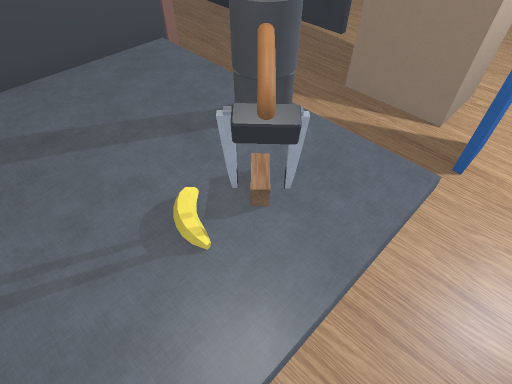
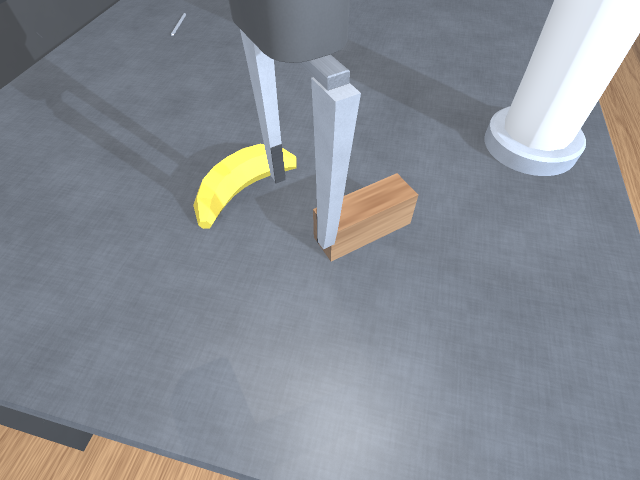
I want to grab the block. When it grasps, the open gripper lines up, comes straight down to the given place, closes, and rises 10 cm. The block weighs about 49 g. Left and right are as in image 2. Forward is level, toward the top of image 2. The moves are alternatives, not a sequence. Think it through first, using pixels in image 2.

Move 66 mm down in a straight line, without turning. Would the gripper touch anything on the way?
Path of the gripper's tip: [300, 209] to [304, 262]
Height above the table: 60 mm to -5 mm
After 61 mm, a finger hits the table at [282, 234].
Answer: Yes.

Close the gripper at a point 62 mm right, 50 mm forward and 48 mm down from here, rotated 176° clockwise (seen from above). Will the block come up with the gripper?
Open fingertips: [355, 181] and [399, 224]
Their height above the table: 12 mm
Way in: clear.
The fingers overlap it by 24 mm from their tips.
Width at the pads: 28 mm
Once gripped, the pads press on it about 5° from head-on.
Weight: about 49 g
Center of mass: [364, 216], 22 mm horizontally from the middle of where it's gripped
The pads can hold that.
Answer: Yes.

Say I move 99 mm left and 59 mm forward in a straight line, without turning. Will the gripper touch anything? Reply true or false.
Path of the gripper's tip: [300, 209] to [176, 153]
Height above the table: 60 mm to 60 mm
Nothing is in the way.
Answer: false
